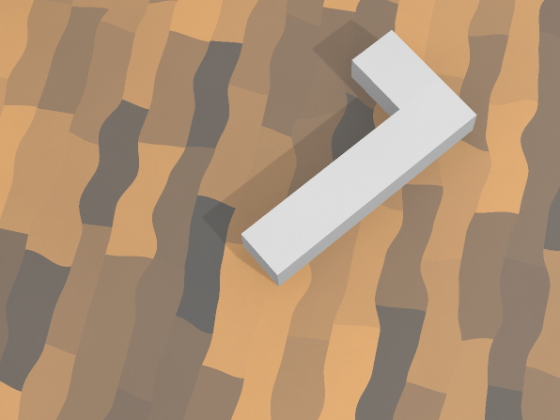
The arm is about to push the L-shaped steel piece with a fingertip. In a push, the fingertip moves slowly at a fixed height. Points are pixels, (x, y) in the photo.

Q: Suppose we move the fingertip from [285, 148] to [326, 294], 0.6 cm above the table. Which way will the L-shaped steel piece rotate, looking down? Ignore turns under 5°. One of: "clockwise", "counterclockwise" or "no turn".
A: counterclockwise

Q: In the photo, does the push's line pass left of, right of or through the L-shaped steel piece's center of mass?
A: Left of it

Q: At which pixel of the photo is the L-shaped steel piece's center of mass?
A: [368, 156]

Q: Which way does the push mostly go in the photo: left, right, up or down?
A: down
